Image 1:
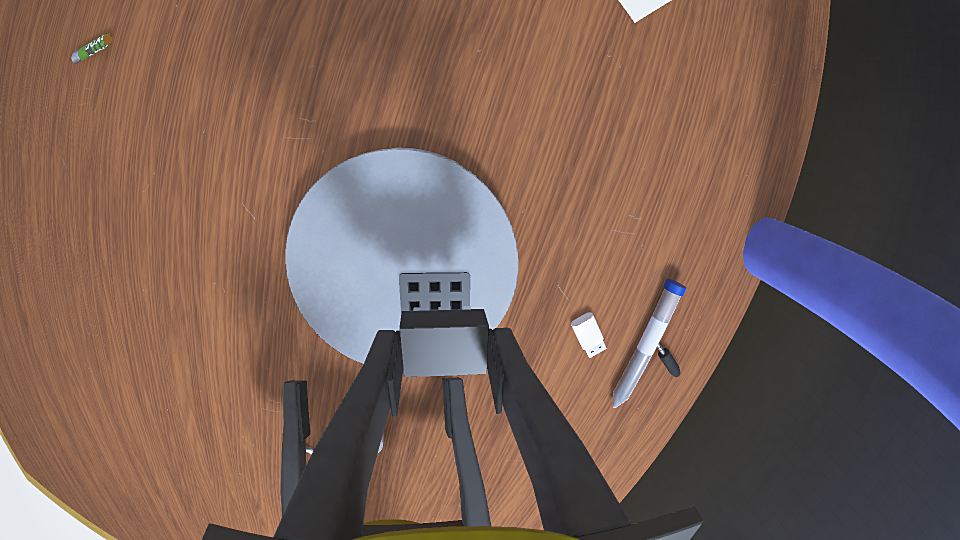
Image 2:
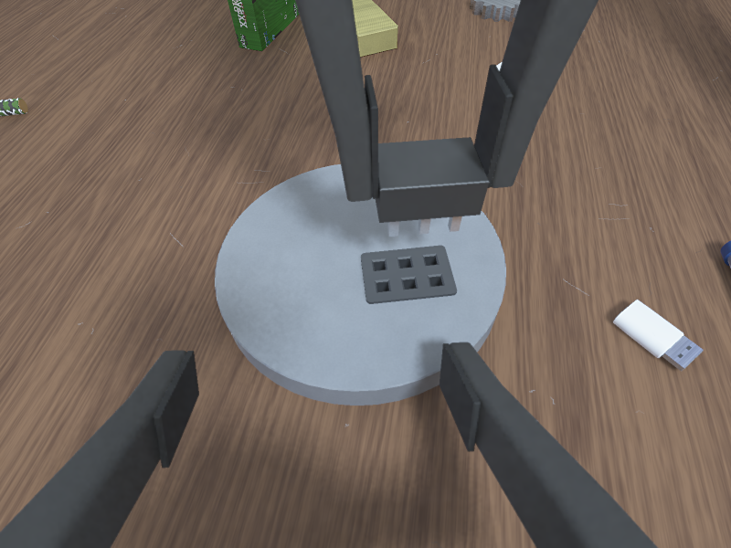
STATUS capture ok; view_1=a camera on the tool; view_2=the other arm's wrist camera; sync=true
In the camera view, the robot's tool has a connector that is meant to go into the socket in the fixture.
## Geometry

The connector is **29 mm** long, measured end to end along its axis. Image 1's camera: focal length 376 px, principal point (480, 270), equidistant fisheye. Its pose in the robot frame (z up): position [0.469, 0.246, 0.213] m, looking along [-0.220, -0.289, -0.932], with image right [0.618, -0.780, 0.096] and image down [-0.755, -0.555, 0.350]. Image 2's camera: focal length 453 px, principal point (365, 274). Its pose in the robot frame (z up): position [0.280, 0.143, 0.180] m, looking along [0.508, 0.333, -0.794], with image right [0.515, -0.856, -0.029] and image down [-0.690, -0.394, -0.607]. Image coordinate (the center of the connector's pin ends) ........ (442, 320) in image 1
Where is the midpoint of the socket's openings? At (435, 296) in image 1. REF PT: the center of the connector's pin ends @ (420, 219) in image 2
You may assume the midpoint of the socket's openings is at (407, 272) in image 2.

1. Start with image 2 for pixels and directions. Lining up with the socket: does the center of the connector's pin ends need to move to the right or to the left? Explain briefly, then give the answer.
Leading end at (420, 219), socket at (407, 272)
Gap along the axis ≈ 32.2 mm
Pushed straight in, it lands at (415, 269)
Its miss has a component of 8.1 px to the right
Scale that way ≈ 2.2 px/mm
Offset = 8.1 / 2.2 = 3.7 mm
=> Left
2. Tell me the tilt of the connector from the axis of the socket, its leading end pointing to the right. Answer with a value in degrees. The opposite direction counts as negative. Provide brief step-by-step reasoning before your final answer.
Leading end at (420, 219)
20 mm back along its center line: (425, 181)
If it were straight, that would be at (424, 181)
The difference has a component of 1.4 px to the right
At about 2.75 px/mm, that's 1.4 / 2.75 = 0.5 mm
Its tail end leans asin(0.5 / 20) = 1° that way, so its leading end points to the left
=> -1
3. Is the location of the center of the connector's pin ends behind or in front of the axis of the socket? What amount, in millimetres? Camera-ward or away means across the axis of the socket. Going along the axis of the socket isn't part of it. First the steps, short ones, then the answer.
Image 2: leading end at (420, 219), socket at (407, 272)
Image 1: leading end at (442, 320), socket at (435, 296)
Let g be the gap along the axis, d the offset away from image 2's camera, and s the offset to the right in image 2
s ≈ 3.7 mm
In image 2 it looks 21.5 mm out along the axis: 0.61 g + 0.79 d - 0.01 s = 21.5
In image 1 it looks 11.9 mm out along the axis: 0.42 g - 0.89 d + 0.16 s = 11.9
Solving: g = 32.1 mm, d = 2.5 mm
=> 2.5 mm behind
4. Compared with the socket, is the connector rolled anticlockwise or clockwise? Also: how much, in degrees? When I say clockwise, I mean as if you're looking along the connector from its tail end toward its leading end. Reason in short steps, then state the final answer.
Across its leading end, its midline runs from (386, 222) to (454, 216)
Matched to the socket, that would run from (386, 222) to (454, 216)
So it's rolled about 0°
=> 0°
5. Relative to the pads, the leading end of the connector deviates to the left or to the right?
Left
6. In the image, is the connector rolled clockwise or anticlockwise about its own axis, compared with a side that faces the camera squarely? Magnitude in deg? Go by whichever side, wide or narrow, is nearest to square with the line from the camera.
16° anticlockwise
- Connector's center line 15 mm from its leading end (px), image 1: (443, 336)
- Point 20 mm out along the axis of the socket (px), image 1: (434, 312)
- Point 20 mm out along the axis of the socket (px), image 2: (409, 243)
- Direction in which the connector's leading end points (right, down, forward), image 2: [0.00, 0.61, 0.79]
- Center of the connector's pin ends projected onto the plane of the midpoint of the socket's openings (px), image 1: (442, 294)
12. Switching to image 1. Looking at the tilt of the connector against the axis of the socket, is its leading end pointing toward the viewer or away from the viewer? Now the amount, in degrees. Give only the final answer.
0°
